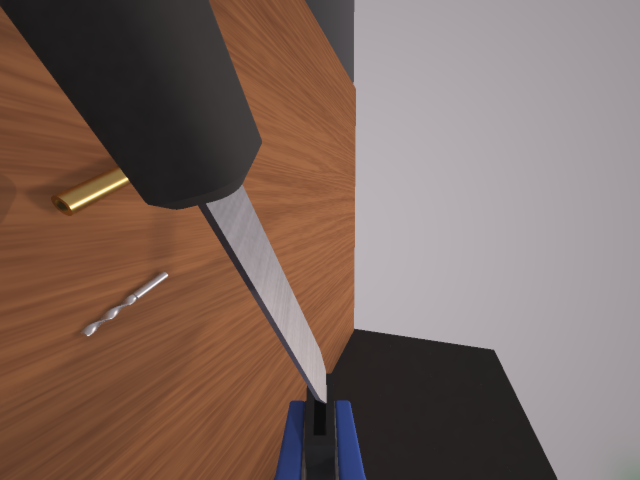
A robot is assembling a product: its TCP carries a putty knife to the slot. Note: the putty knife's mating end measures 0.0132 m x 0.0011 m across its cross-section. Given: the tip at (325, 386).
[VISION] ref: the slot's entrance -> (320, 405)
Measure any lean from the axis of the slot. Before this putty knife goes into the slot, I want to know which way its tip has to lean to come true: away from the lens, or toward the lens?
Toward the lens

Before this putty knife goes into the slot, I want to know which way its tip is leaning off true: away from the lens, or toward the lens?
Away from the lens

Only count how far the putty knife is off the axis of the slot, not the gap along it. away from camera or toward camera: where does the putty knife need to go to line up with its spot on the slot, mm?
toward camera, 1 mm

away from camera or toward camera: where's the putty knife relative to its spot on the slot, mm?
away from camera, 1 mm

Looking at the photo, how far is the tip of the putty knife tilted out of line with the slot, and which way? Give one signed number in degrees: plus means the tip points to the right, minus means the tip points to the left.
14°

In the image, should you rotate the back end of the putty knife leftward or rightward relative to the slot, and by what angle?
Rightward, 14°

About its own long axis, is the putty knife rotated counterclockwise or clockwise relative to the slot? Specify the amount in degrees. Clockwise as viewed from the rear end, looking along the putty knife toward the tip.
Clockwise, 1 deg

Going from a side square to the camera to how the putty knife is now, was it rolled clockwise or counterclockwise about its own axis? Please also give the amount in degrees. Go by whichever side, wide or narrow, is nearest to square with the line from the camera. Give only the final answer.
Clockwise, 27 deg

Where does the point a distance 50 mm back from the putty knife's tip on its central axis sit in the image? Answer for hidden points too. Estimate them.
(259, 262)

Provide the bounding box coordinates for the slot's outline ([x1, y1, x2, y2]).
[313, 380, 326, 435]

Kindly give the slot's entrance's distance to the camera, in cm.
9.8 cm

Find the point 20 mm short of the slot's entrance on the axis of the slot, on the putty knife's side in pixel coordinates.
(320, 368)

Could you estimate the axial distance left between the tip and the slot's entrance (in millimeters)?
9 mm

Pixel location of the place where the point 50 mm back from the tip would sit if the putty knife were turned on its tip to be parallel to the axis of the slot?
(328, 244)
